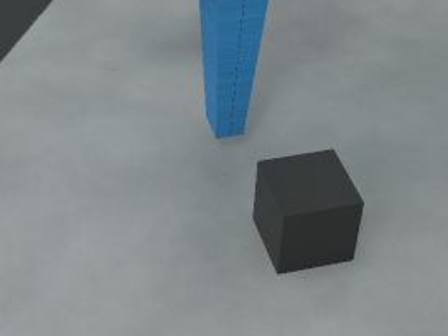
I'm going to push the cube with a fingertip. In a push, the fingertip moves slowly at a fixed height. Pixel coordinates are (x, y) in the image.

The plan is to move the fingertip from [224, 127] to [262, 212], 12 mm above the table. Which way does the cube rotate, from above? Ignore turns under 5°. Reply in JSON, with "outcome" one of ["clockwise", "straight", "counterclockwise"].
{"outcome": "counterclockwise"}
